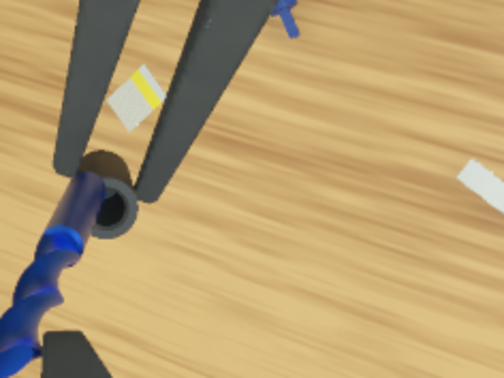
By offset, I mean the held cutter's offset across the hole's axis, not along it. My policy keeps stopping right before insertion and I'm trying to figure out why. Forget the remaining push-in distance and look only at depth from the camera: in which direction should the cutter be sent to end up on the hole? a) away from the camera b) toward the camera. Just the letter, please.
a
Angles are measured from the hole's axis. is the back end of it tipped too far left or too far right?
left
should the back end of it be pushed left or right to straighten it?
right
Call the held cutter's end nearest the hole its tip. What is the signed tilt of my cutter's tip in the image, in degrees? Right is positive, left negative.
9°
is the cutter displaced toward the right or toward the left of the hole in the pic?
toward the left
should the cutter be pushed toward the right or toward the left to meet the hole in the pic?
toward the right
